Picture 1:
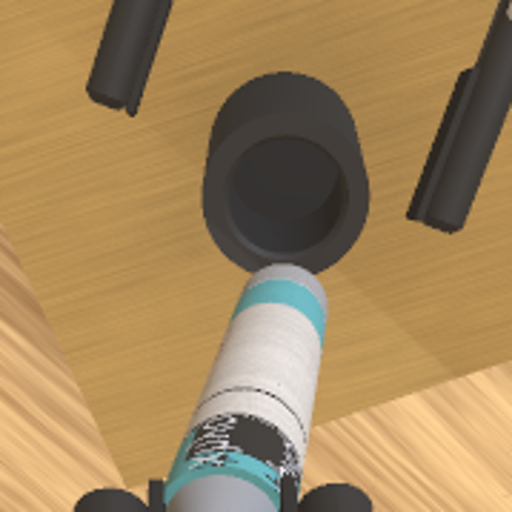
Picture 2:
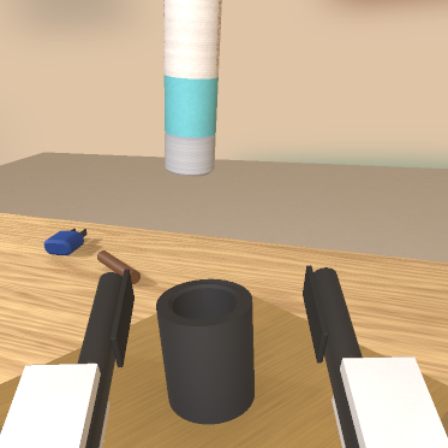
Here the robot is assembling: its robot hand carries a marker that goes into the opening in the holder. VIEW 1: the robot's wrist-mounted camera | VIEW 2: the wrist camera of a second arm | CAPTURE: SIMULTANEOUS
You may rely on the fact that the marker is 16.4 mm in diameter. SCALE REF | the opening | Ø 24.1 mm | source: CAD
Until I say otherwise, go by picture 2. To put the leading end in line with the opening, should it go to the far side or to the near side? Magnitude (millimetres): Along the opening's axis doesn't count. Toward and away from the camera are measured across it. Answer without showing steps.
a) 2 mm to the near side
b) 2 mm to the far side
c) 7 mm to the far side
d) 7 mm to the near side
d

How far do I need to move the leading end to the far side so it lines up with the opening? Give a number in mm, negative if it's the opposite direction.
-7

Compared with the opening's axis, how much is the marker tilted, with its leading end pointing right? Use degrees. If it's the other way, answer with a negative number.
-5.9

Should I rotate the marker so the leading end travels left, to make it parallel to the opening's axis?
no

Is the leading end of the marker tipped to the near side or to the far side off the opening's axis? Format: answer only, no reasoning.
far side

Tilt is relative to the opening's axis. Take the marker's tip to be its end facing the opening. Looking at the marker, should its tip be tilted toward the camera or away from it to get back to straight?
toward

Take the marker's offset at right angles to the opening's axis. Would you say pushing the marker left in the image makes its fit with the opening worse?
Yes

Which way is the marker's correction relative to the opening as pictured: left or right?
Right
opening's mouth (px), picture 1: [285, 199]
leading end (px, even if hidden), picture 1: [283, 307]
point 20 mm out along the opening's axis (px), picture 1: [286, 227]
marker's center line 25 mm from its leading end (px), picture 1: [273, 345]
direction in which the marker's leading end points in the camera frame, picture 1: [0.11, -0.40, 0.91]
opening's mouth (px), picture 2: [204, 300]
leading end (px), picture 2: [189, 169]
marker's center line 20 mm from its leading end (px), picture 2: [190, 106]
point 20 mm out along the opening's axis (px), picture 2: [200, 249]
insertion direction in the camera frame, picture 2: [0.06, 0.88, 0.46]
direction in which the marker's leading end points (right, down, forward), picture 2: [-0.05, 0.86, 0.51]
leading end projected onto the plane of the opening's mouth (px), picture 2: [199, 291]
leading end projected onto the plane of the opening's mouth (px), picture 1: [281, 233]

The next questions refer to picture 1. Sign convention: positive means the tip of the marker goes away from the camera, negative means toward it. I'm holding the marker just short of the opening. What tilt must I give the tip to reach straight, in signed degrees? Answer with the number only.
-5.5

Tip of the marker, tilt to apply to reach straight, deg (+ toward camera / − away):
5.5°
